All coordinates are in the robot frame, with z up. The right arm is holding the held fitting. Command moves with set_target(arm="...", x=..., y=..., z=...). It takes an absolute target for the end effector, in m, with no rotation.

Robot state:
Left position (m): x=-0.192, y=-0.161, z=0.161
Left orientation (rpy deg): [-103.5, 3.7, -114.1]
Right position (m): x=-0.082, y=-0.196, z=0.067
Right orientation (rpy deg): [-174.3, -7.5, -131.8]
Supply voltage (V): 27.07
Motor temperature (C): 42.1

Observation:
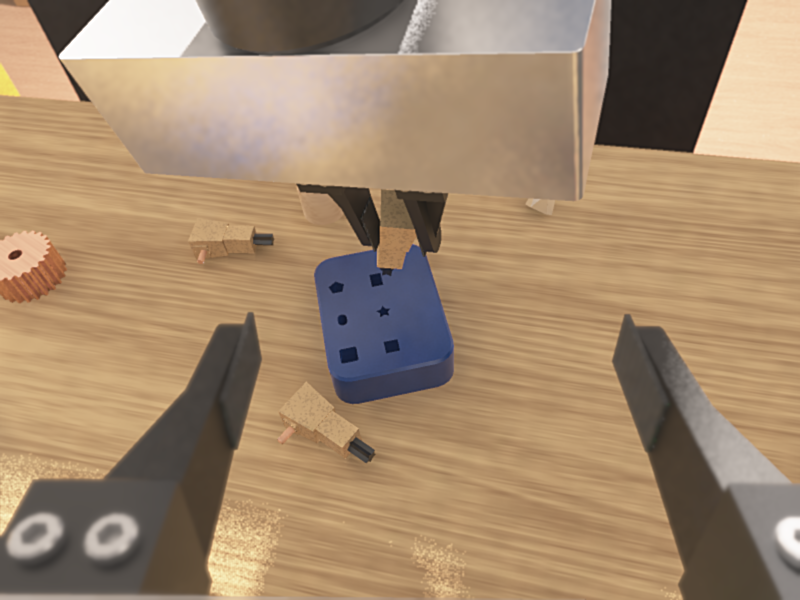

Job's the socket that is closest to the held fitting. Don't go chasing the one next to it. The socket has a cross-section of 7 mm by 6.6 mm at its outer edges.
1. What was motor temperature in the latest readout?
42.1 C

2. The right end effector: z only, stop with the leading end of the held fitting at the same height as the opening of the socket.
set_target(arm="right", x=-0.082, y=-0.196, z=0.043)

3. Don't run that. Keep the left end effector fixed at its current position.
set_target(arm="left", x=-0.192, y=-0.161, z=0.161)
